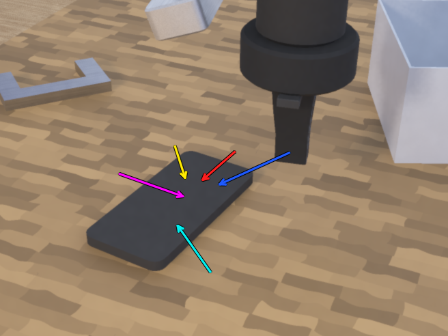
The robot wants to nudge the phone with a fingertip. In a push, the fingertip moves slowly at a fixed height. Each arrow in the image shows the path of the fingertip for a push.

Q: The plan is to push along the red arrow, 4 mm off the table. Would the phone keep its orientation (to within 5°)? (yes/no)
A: yes
